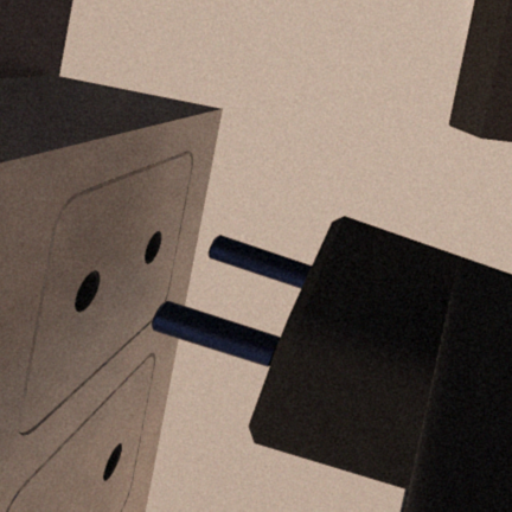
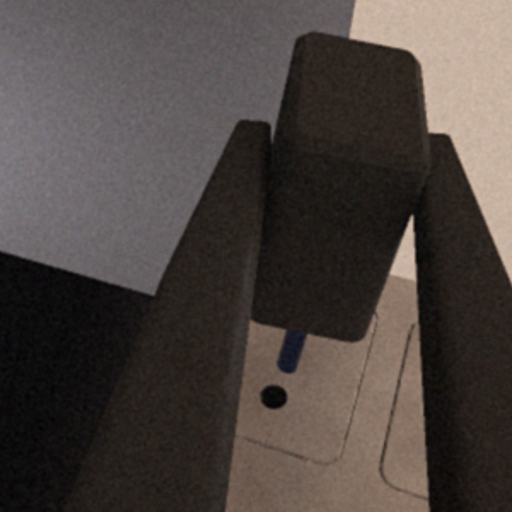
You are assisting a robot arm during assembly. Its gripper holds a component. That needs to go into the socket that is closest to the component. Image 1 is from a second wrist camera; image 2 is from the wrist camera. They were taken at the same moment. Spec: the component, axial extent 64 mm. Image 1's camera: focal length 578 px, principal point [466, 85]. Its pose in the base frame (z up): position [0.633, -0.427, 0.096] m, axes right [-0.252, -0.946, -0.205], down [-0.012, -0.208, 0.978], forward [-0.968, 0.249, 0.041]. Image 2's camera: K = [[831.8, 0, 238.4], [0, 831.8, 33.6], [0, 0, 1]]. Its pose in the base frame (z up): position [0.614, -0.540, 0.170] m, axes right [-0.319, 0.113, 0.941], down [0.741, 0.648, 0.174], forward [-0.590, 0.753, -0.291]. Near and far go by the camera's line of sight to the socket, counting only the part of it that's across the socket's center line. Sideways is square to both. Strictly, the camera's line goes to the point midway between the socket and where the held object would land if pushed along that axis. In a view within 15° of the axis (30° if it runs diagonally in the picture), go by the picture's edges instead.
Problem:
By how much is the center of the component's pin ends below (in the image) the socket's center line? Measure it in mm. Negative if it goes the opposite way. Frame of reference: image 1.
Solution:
-0.3
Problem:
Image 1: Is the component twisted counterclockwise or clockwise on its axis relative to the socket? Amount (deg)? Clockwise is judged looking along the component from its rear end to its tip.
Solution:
Counterclockwise, 12.7 degrees
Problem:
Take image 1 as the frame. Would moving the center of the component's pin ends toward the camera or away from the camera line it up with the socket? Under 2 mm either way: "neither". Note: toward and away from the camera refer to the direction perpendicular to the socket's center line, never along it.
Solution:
neither
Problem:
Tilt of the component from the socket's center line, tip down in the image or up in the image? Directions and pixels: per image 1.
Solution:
Up
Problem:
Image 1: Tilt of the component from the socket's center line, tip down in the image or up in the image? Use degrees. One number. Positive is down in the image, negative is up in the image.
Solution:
-7.4
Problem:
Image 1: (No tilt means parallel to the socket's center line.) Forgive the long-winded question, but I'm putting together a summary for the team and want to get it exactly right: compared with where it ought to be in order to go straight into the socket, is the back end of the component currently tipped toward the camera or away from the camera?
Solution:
Away
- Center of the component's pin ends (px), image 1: [187, 276]
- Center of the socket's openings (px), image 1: [124, 267]
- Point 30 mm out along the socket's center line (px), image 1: [309, 301]
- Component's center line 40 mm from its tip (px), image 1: [418, 352]
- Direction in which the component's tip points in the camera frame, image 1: [-0.93, -0.35, -0.10]
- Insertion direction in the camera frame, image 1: [-0.98, -0.20, -0.06]
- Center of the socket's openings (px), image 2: [287, 359]
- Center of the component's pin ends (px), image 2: [290, 326]
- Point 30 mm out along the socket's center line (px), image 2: [290, 263]
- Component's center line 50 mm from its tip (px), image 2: [342, 149]
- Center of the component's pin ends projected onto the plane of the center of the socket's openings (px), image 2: [289, 355]
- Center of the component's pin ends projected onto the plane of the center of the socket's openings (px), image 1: [127, 265]
